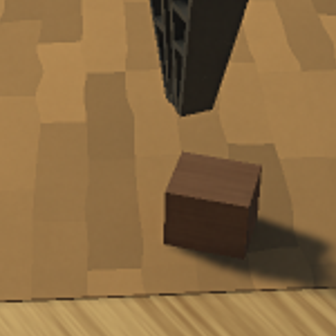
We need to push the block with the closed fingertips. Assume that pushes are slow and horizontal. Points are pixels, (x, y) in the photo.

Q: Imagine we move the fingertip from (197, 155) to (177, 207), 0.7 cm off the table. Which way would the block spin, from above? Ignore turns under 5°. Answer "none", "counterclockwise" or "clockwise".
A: counterclockwise
